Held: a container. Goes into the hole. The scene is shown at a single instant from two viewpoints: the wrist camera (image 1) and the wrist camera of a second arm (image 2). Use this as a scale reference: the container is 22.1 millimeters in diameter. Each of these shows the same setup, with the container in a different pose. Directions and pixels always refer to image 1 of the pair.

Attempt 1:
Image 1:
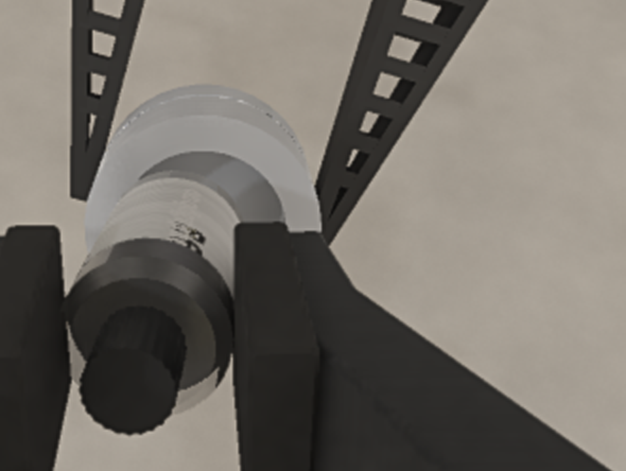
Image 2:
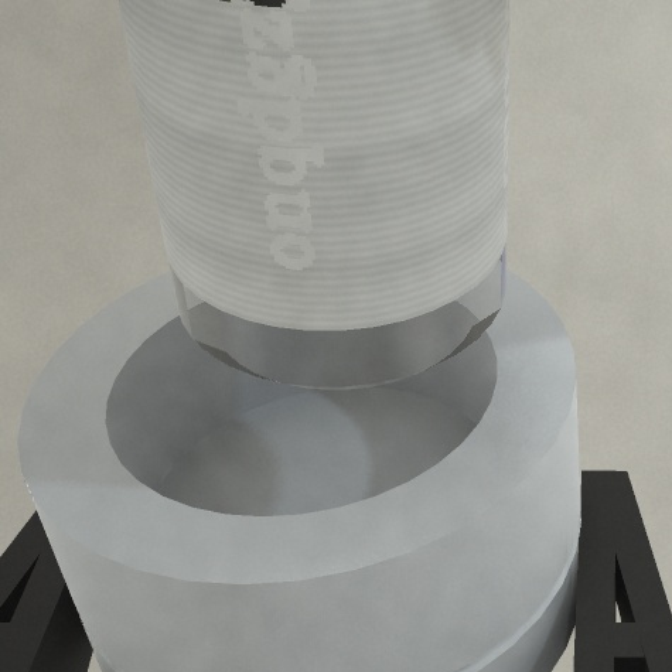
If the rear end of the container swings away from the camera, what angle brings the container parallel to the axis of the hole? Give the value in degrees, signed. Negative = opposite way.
2
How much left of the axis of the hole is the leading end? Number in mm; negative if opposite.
4
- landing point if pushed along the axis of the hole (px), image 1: (179, 217)
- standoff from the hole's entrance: 8 mm

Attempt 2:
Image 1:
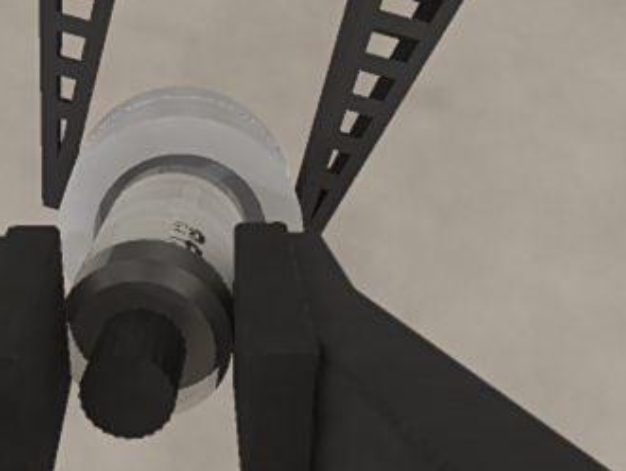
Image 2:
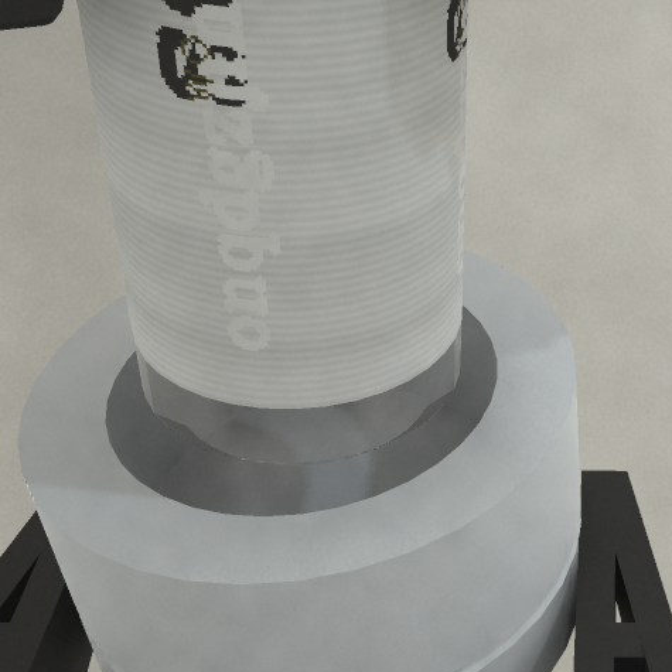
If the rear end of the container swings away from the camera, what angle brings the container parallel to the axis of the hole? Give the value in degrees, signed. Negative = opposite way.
-1
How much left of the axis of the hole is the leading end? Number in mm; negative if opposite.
0
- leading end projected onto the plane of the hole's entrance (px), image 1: (179, 224)
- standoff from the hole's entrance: 2 mm

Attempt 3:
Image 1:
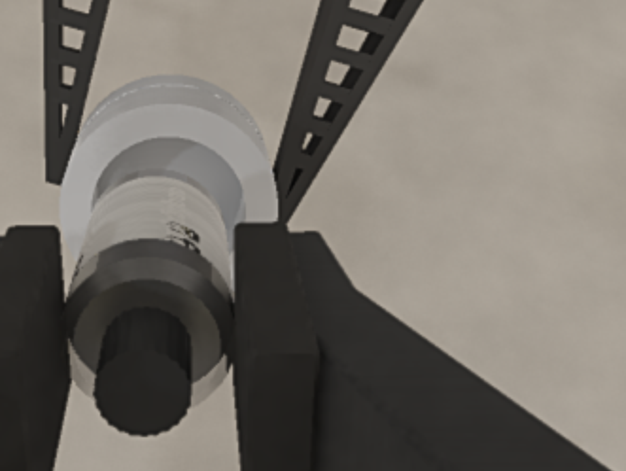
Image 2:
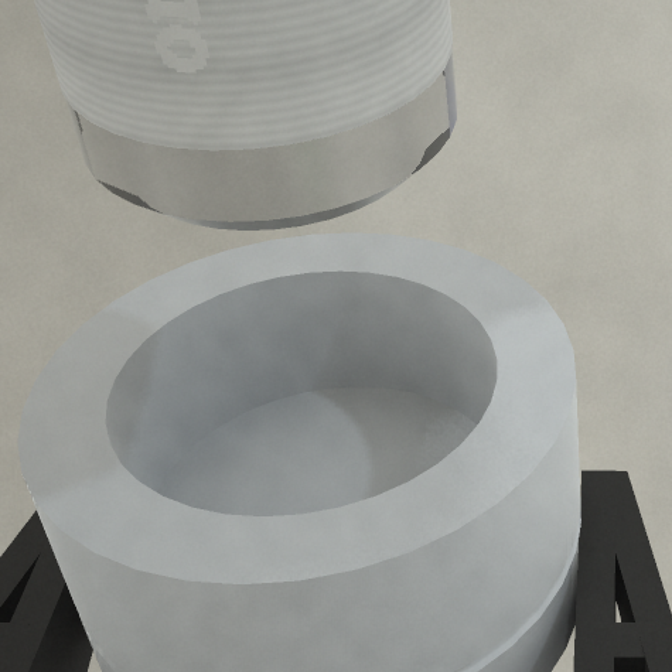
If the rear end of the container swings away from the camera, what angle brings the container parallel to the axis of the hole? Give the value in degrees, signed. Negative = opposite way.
3
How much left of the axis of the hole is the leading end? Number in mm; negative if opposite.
2
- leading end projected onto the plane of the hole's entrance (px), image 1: (160, 186)
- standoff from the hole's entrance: 22 mm
